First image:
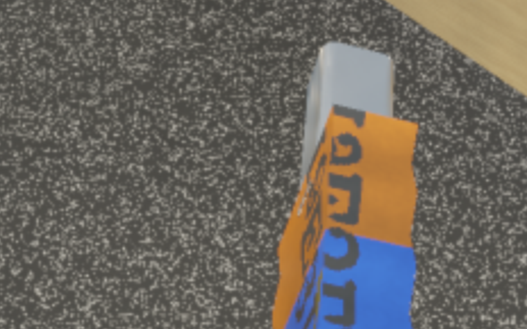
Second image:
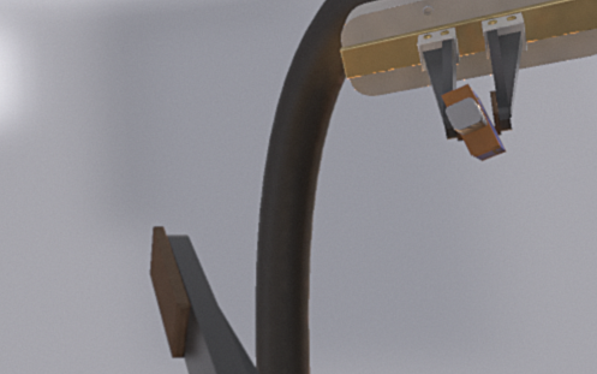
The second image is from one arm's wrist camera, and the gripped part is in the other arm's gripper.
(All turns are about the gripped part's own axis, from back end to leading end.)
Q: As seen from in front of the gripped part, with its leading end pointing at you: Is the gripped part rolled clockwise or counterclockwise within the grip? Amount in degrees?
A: Counterclockwise, 16°
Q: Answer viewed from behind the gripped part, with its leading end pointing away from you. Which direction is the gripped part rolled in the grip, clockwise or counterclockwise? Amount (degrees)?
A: Clockwise, 16°
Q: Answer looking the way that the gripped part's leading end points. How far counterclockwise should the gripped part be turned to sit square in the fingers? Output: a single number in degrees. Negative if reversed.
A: 16
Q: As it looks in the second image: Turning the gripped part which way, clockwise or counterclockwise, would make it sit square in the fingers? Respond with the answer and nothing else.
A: Clockwise
